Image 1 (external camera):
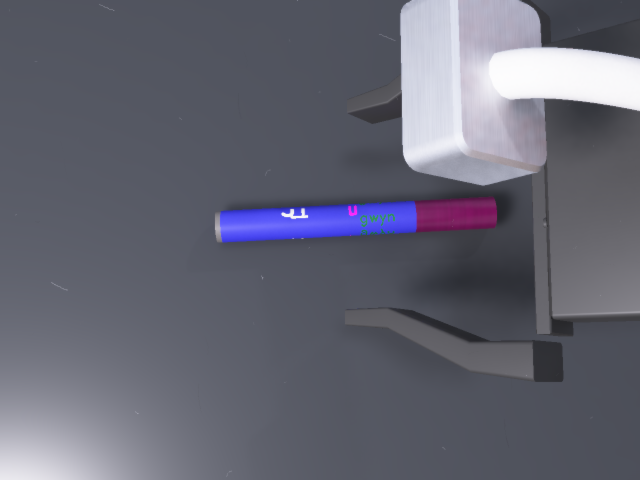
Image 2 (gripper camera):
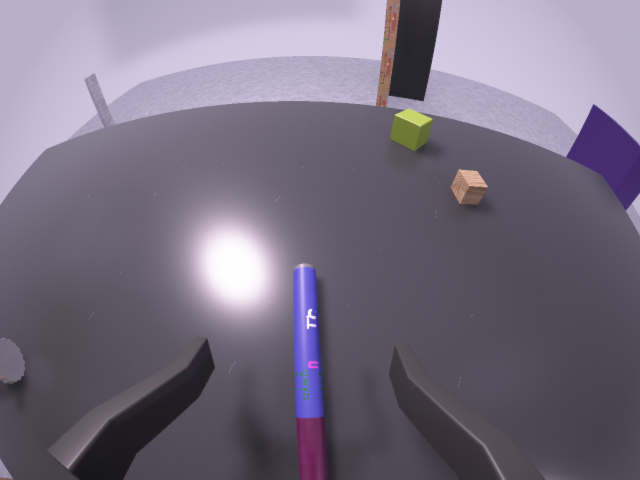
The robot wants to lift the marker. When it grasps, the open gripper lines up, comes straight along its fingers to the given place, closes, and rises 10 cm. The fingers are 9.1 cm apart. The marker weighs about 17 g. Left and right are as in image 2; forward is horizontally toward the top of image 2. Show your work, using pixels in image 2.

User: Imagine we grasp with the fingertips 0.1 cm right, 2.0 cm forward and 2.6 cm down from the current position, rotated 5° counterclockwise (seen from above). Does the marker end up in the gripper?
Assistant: Open fingertips: [232, 338] and [379, 329]
Their height above the table: 1.4 cm
Way in: clear.
The fingers overlap it by 1.6 cm from their tips.
Width at the pads: 1.5 cm
Once gripped, the pads press on it head-on.
Weight: about 17 g
Center of mass: [308, 369]
The pads can hold that.
Answer: Yes
